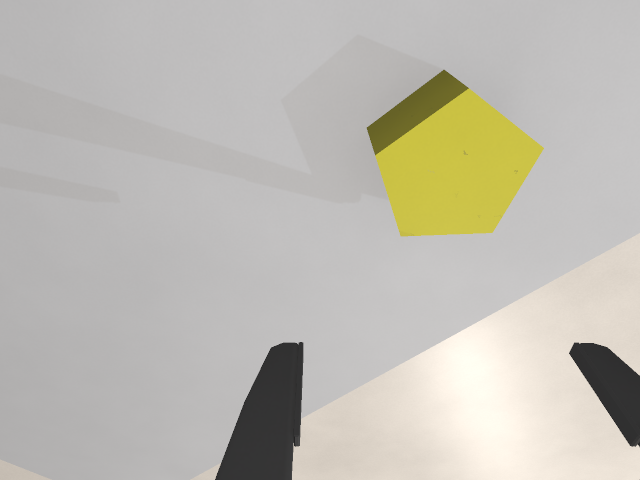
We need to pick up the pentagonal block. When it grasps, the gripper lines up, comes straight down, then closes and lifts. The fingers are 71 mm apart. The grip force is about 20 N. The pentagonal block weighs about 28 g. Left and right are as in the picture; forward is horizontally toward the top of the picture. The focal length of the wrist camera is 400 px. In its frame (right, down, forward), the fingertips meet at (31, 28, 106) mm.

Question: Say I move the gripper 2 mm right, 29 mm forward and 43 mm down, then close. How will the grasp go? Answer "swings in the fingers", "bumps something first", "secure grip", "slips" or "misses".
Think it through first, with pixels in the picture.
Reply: Open fingertips: (312, 177) and (537, 177)
Their height above the table: 10 mm
Way in: clear.
The fingers overlap it by 13 mm from their tips.
Width at the pads: 37 mm
Once gripped, the pads press on it about 20° from head-on.
Weight: about 28 g
Center of mass: (444, 160), 6 mm horizontally from the middle of where it's gripped
The pads can hold that.
Answer: secure grip

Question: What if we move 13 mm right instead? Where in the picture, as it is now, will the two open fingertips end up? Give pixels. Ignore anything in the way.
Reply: (352, 349) and (619, 349)
